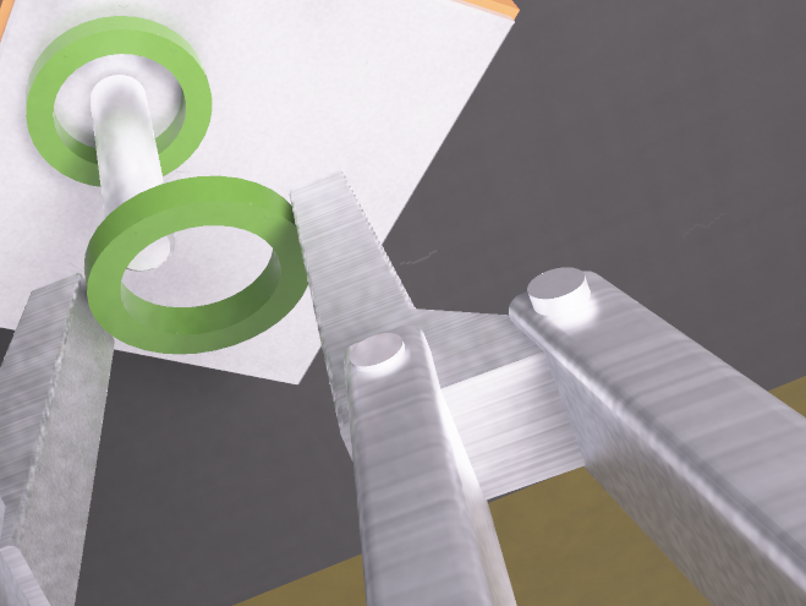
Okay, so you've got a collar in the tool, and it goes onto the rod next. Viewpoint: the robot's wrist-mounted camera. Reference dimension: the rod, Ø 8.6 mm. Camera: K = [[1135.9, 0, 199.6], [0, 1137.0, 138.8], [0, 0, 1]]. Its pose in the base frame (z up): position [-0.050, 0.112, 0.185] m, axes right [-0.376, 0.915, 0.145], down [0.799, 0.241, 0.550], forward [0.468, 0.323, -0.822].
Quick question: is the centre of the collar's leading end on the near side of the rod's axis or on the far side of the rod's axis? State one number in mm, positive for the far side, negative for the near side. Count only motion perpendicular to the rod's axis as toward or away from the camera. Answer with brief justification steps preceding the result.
Leading end at [195, 255], rod at [142, 249]
Gap along the axis ≈ 2.1 mm
Pushed straight on, it lands at [192, 244]
Its miss has a component of 5.8 px to the far side
Scale that way ≈ 6.06 px/mm
Offset = 5.8 / 6.06 = 1.0 mm
Final answer: 1.0
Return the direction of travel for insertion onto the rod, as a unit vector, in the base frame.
[0.00, 0.00, -1.00]
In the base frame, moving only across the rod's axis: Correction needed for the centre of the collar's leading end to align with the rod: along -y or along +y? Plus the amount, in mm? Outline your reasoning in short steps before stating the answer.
Move right ≈ -6.4 mm, along [-0.50, 0.87, 0.00]
Move to the far side ≈ -1.0 mm, along [0.87, 0.50, 0.00]
y: -6.4 × 0.87 + -1.0 × 0.5 = -6.1 mm
Final answer: -y, 6.1 mm
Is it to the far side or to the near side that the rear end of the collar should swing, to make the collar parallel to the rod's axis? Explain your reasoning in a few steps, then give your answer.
If it were straight, the collar would be seen about 40° from end-on
It's seen about 48° from end-on
Its rear end leans 48 - 40 = 8° to the far side, so its leading end points to the near side
Final answer: Near side
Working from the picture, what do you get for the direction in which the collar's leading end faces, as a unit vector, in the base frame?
[-0.13, -0.07, -0.99]
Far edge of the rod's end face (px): [147, 269]
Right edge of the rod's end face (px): [169, 243]
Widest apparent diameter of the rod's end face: 55 px
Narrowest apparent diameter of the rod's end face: 42 px
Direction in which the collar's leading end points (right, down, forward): [-0.16, -0.66, 0.73]
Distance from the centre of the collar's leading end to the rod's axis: 6.4 mm
